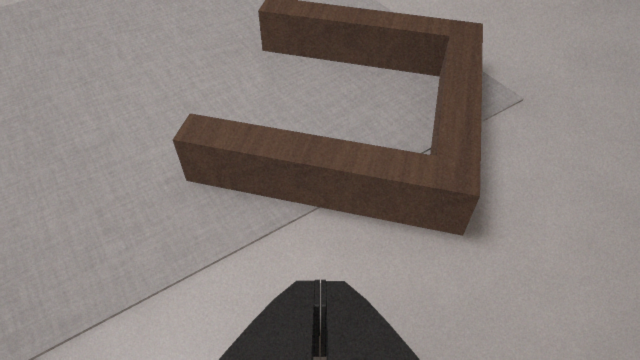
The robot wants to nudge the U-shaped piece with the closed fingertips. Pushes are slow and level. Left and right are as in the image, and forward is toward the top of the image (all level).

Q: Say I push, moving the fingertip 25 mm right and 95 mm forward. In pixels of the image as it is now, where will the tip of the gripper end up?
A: (373, 115)

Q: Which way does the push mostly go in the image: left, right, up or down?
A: up

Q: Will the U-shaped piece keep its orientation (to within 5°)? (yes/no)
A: yes

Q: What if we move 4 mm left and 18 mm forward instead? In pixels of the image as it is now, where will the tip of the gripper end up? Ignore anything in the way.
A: (309, 256)
